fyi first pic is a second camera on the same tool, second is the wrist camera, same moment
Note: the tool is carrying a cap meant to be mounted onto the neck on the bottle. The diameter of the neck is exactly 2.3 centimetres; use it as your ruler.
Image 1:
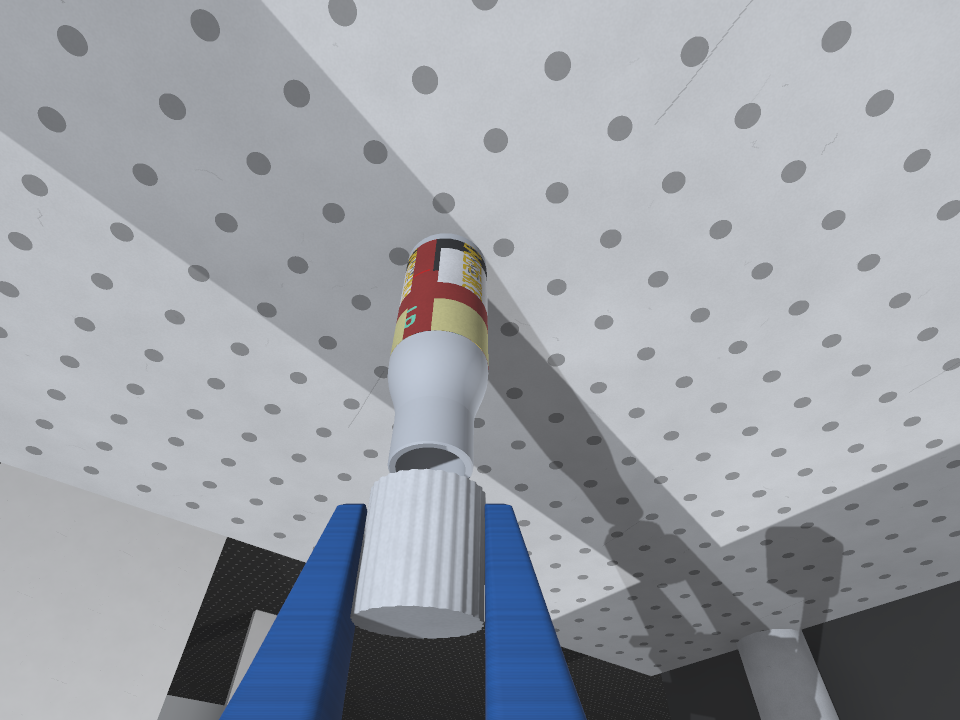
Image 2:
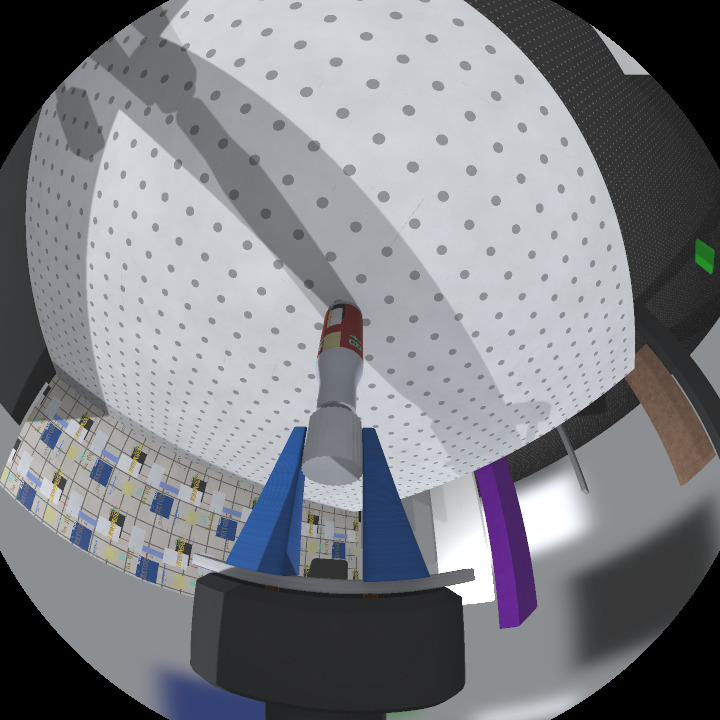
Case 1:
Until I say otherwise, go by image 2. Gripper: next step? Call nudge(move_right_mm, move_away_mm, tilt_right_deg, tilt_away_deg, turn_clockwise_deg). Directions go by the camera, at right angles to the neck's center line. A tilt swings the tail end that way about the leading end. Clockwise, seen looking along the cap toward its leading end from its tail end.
nudge(0.1, 0.0, 0, 8, 0)
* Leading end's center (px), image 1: (428, 495)
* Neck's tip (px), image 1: (430, 469)
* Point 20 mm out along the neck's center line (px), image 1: (424, 538)
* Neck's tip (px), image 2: (335, 412)
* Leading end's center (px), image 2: (334, 424)
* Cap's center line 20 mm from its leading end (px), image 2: (333, 455)
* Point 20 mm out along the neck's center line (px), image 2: (333, 443)
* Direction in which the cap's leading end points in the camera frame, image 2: [-0.02, -0.57, 0.82]
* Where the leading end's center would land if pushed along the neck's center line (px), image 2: (335, 412)
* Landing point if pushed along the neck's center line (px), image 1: (430, 469)
